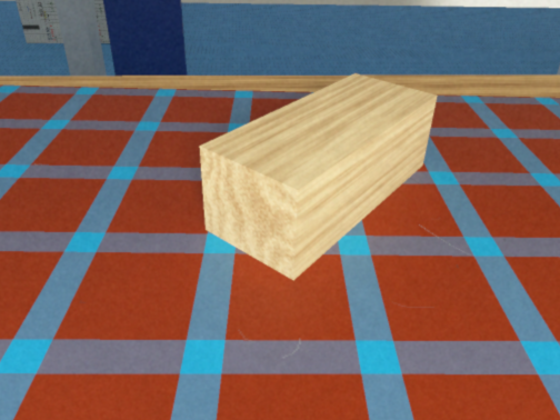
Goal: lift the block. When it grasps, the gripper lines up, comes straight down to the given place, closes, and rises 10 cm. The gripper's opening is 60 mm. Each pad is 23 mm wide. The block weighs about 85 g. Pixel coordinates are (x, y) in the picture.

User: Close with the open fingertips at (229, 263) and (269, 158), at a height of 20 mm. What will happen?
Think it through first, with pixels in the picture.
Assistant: Way in: a finger hits the block at (299, 126).
Answer: A finger hits the block on the way in.
